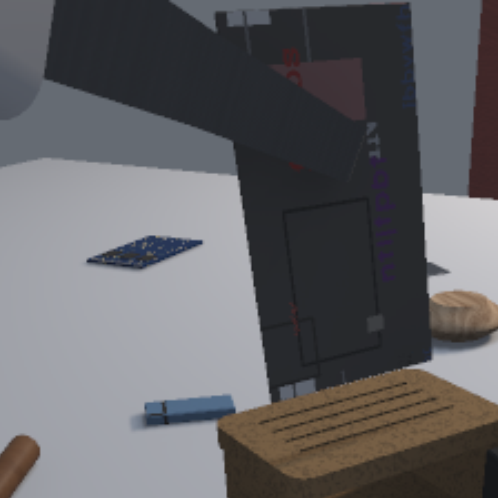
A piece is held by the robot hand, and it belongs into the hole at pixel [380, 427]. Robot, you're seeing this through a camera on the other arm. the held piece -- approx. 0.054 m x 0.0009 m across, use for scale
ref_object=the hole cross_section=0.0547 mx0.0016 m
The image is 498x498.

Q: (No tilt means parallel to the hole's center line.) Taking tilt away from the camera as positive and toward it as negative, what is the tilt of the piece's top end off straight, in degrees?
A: +9°

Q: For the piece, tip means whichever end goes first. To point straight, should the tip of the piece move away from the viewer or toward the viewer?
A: away

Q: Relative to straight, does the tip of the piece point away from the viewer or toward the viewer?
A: toward

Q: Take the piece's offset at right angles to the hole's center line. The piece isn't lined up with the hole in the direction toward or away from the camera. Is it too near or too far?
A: Too near

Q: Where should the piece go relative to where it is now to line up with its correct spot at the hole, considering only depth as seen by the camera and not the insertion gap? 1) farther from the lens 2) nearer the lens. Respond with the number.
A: 1

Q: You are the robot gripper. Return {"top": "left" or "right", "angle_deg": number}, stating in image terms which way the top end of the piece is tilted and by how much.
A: {"top": "left", "angle_deg": 6}

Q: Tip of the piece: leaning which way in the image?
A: Right

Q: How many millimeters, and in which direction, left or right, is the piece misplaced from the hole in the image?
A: 7.2 mm, left

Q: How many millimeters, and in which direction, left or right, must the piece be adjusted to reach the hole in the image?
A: 7.2 mm, right
